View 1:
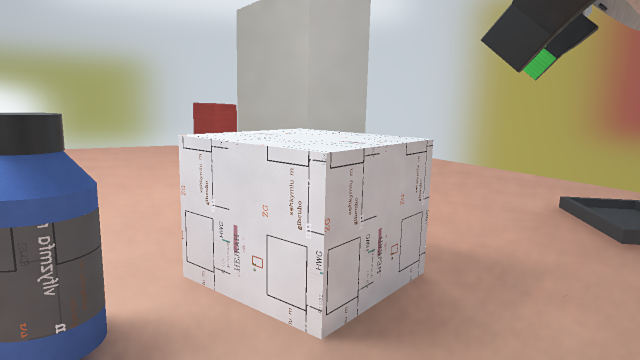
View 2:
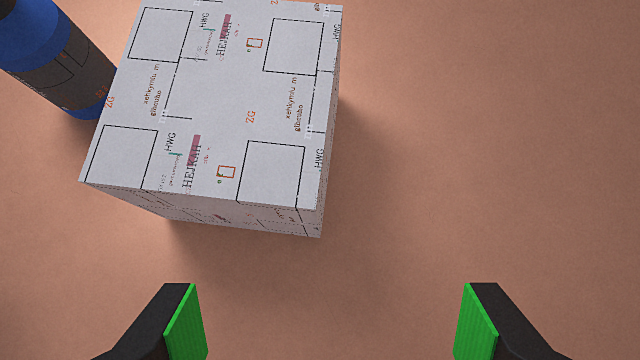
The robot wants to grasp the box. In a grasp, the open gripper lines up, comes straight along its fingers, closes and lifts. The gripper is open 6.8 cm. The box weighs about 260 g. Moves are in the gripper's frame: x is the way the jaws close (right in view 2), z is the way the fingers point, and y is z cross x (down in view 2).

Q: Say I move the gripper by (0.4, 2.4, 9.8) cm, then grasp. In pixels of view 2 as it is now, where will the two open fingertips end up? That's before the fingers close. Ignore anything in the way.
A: (273, 218) and (395, 218)

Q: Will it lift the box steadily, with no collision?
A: No
